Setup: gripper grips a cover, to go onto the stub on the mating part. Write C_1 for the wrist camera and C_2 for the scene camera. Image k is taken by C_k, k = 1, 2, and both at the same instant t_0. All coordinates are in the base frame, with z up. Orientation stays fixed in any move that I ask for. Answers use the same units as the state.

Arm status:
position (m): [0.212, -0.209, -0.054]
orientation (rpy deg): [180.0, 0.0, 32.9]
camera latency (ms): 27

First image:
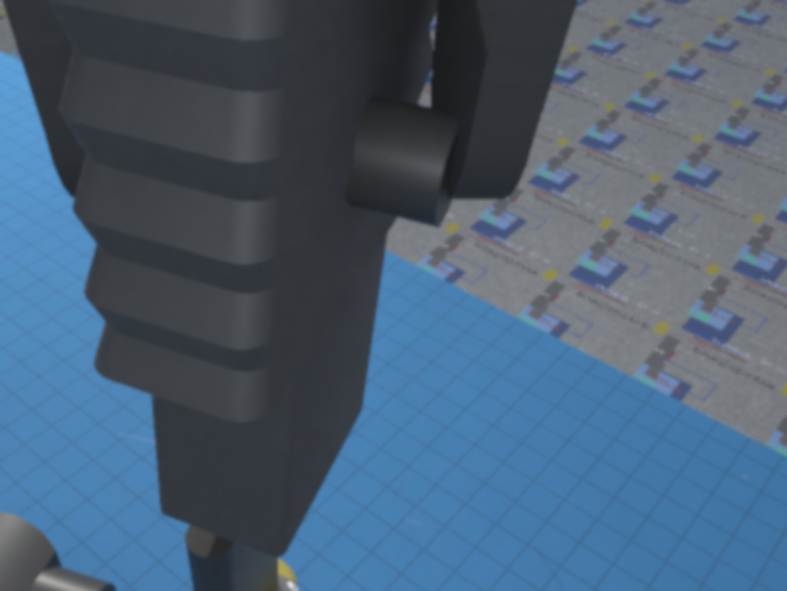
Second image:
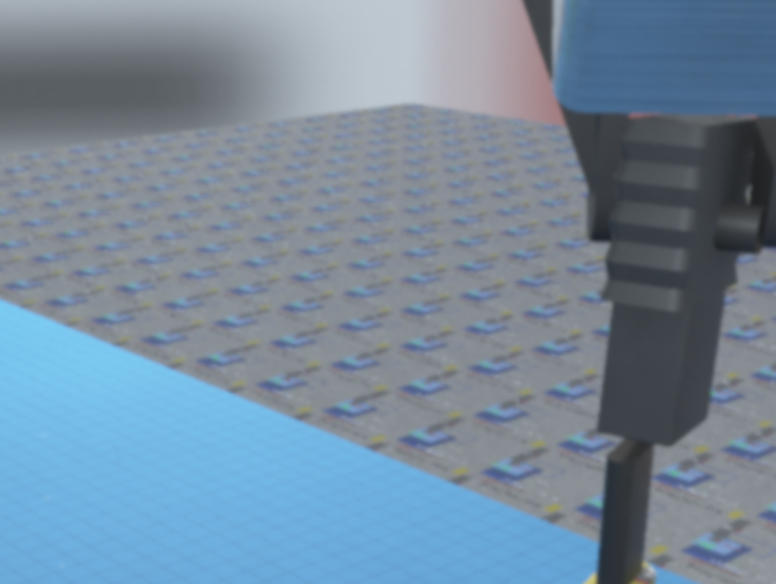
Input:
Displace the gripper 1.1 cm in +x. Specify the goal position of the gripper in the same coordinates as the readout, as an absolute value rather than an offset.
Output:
[0.223, -0.209, -0.054]
